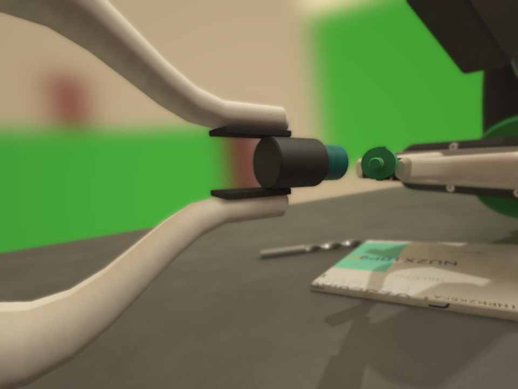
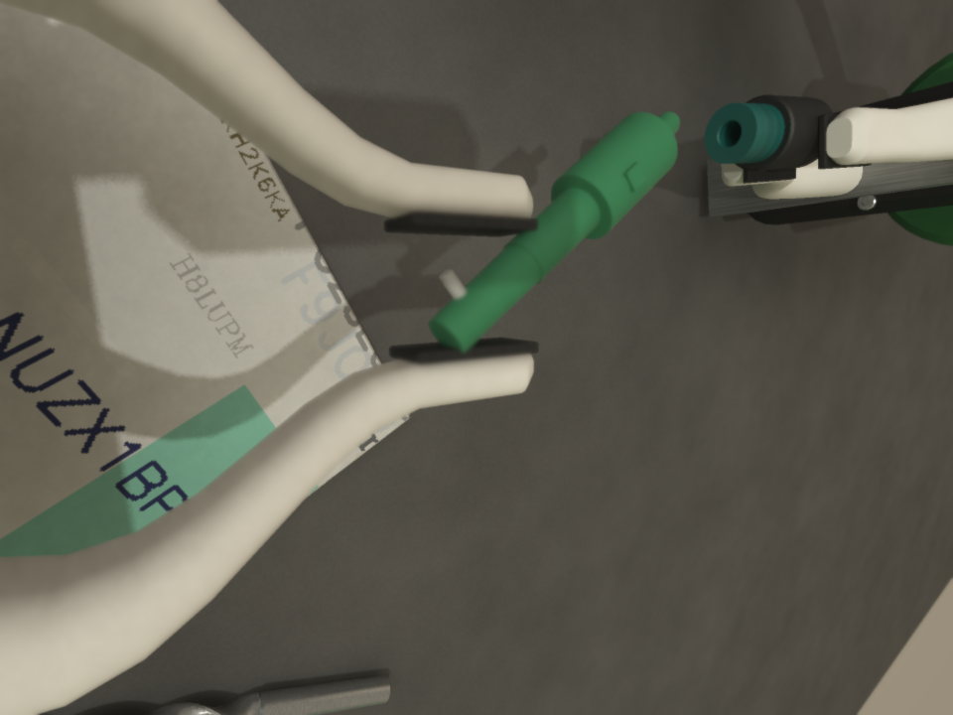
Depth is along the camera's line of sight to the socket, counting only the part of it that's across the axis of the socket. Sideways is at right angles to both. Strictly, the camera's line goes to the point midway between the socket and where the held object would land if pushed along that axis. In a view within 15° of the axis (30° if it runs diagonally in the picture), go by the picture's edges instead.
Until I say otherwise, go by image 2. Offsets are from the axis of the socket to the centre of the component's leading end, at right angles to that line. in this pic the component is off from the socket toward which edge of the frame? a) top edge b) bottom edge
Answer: a
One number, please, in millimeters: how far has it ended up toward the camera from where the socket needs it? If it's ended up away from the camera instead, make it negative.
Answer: -1 mm
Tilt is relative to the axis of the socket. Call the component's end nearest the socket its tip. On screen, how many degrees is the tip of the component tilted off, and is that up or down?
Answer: 28°, up
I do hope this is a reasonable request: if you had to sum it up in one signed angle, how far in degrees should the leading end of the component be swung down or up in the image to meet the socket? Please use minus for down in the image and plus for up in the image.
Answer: -28°
